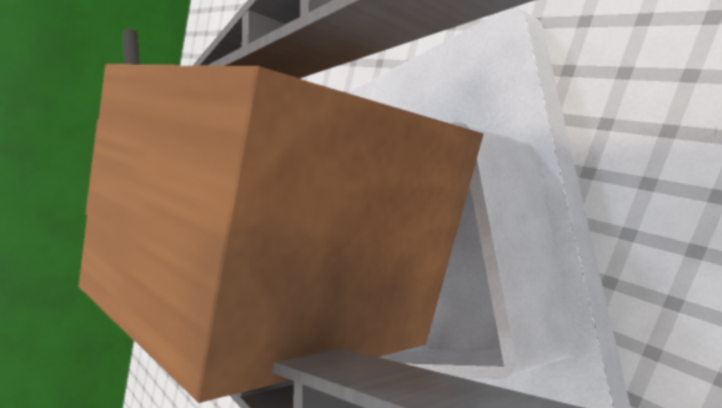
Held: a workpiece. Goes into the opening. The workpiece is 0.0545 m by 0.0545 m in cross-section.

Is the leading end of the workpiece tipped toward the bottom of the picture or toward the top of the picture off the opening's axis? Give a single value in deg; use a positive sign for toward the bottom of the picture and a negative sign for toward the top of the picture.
-1
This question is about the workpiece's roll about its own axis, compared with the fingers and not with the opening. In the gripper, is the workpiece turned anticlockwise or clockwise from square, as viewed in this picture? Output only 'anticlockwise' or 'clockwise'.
clockwise
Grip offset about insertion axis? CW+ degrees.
+15°
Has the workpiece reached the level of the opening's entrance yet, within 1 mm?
no
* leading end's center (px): x=365, y=216
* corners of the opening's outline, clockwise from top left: x=299, y=189, x=459, y=130, x=504, y=366, x=321, y=361
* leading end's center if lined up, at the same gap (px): x=369, y=260
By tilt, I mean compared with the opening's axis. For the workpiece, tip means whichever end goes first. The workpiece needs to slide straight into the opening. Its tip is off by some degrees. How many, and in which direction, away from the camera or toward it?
2 degrees, away from the camera.
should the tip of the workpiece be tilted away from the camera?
no
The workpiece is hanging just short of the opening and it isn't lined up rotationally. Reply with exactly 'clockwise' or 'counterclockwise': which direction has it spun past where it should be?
clockwise
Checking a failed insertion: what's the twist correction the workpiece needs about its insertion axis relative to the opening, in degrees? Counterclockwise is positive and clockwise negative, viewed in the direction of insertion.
26°
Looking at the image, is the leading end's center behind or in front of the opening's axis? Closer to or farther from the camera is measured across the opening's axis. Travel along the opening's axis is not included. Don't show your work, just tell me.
behind
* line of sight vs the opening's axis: 36°
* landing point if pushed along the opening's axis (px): x=378, y=217
